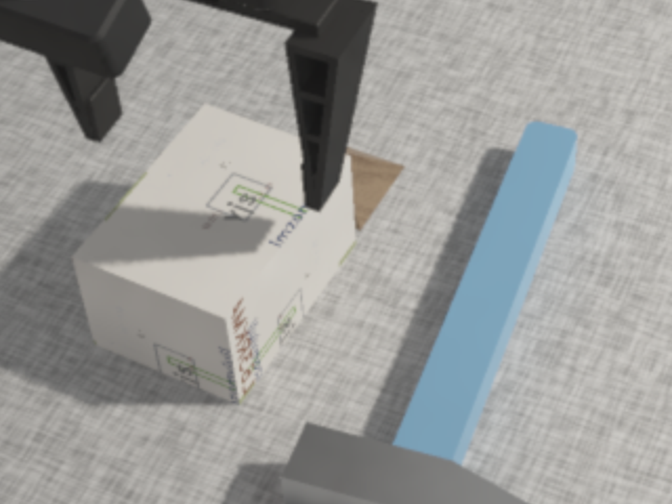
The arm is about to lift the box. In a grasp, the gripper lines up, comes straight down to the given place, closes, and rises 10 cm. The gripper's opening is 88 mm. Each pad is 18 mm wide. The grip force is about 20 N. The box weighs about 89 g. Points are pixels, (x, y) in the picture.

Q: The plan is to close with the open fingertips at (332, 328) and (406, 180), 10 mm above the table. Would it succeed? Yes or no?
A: No
